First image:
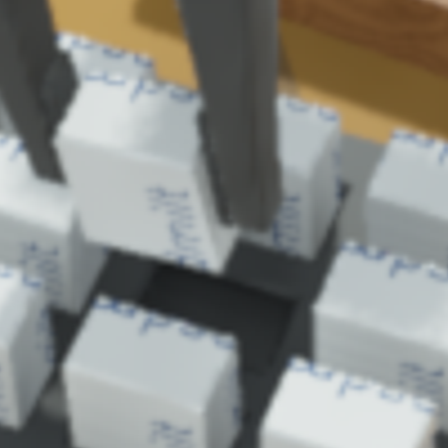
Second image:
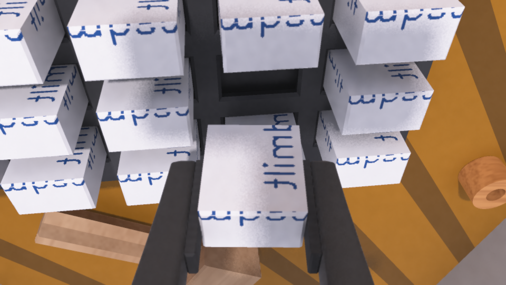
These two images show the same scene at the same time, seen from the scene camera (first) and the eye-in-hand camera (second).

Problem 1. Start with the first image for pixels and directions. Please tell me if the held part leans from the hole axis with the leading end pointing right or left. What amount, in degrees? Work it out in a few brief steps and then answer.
Leading end at [169, 222]
20 mm back along its center line: [148, 149]
If it were straight, that would be at [163, 148]
The difference has a component of 14.7 px left
At about 6.3 px/mm, that's 14.7 / 6.3 = 2.3 mm
Its tail end leans asin(2.3 / 20) = 7° that way, so its leading end points right
Answer: right, 7 degrees
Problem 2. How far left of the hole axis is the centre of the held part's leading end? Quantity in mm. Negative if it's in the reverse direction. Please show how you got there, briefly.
Leading end at [169, 222], hole at [210, 311]
Gap along the axis ≈ 26.7 mm
Pushed straight in, it lands at [177, 314]
Its miss has a component of 33.3 px left
Scale that way ≈ 5.92 px/mm
Offset = 33.3 / 5.92 = 5.6 mm
Answer: +5.6
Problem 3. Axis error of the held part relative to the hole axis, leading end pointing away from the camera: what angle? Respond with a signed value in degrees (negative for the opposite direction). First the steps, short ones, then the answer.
If it were straight, the held part would be seen about 36° from end-on
It's seen about 37° from end-on
Its tail end leans 37 - 36 = 1° away from the camera, so its leading end points toward the camera
Answer: -1
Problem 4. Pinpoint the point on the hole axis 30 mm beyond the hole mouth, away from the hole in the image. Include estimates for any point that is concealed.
[203, 206]
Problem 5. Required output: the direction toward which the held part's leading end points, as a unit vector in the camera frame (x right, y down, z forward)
[0.21, 0.67, 0.71]
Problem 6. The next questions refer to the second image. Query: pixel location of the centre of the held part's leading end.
[253, 142]
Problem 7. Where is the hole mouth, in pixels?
[260, 76]
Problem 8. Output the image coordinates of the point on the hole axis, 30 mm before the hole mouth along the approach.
[273, 142]
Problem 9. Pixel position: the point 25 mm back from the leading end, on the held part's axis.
[252, 219]
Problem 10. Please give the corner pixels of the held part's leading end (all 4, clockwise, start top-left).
[211, 124], [295, 125], [292, 158], [214, 157]
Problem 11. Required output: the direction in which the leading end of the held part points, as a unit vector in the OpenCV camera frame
[0.01, -0.72, 0.70]
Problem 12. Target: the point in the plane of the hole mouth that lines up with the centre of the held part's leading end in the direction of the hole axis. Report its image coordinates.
[244, 84]
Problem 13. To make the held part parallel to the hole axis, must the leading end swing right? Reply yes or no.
no
